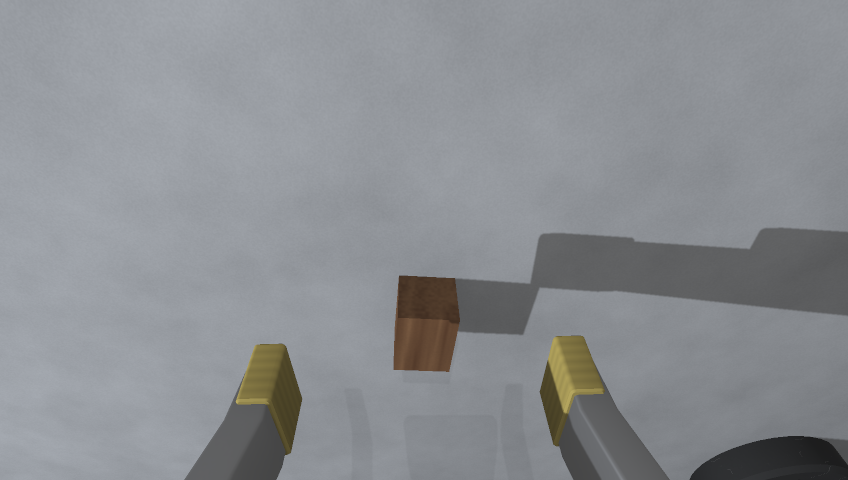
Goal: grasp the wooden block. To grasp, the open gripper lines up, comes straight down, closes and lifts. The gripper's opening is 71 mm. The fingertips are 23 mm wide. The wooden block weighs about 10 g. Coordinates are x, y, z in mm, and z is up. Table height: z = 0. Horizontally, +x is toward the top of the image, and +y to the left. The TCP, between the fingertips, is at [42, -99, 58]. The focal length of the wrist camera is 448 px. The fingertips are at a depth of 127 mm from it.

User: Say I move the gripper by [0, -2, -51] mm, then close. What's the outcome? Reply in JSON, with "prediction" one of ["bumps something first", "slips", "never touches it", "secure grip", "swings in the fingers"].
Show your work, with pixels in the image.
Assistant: Open fingertips: [328, 256] and [518, 251]
Their height above the table: 7 mm
Way in: clear.
Between the pads: nothing. They close 5 mm to the side of it.
Answer: {"prediction": "never touches it"}

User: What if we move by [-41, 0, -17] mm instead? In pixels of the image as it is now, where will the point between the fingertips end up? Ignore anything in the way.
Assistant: [420, 399]

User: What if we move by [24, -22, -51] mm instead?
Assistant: [481, 198]
